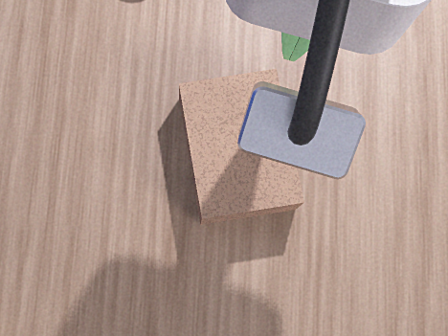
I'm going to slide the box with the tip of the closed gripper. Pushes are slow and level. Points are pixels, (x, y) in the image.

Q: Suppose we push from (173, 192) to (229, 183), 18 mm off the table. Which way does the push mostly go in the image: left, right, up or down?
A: right

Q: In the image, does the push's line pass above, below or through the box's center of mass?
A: Below it

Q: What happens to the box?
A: It slides, and turns counterclockwise by about 25° (seen from above).
